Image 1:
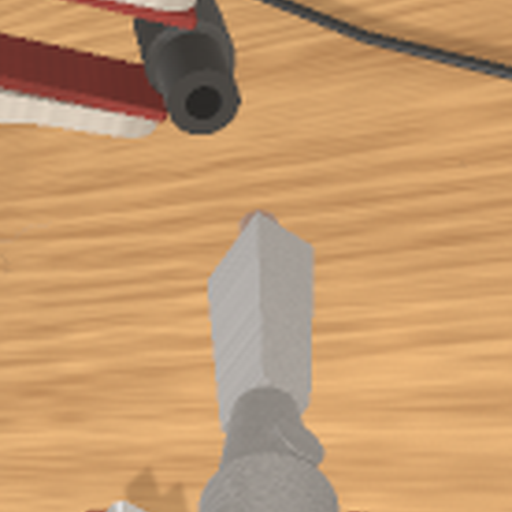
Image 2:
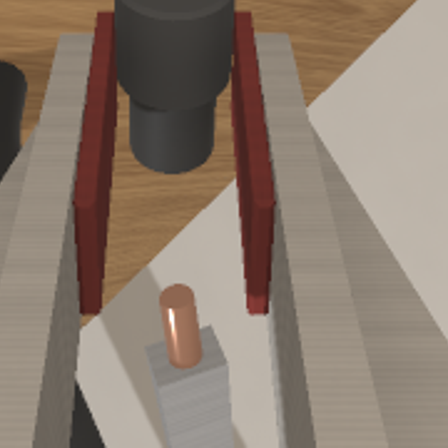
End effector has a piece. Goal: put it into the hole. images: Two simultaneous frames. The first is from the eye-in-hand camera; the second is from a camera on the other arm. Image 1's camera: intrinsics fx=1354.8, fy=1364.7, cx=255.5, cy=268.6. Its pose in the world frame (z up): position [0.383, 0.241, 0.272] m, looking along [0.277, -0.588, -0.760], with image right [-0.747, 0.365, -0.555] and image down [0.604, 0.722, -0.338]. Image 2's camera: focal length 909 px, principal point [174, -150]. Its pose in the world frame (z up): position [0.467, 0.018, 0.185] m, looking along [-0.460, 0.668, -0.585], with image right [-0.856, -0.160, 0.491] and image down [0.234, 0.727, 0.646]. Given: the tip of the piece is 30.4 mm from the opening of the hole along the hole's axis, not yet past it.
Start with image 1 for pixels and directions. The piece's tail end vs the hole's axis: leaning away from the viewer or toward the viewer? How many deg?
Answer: 15° toward
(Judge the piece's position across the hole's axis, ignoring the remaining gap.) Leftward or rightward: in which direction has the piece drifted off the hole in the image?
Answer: Rightward
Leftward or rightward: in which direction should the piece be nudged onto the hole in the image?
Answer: Leftward
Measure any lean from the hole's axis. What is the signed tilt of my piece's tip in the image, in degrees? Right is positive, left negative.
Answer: 7°
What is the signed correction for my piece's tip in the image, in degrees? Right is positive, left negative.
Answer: -7°
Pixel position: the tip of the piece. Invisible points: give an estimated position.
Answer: [259, 228]
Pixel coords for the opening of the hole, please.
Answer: [203, 103]
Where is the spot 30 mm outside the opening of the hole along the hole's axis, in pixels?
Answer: [245, 232]
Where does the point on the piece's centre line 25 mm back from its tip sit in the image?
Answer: [262, 328]
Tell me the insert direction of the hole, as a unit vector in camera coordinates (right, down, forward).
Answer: [-0.19, -0.60, 0.78]
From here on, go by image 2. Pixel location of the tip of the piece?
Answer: [176, 296]
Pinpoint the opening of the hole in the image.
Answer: [171, 140]
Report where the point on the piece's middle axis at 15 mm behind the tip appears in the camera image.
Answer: [190, 385]
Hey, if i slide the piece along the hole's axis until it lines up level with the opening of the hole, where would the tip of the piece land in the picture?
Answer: [180, 133]
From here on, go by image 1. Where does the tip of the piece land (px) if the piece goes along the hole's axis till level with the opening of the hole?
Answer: [214, 97]
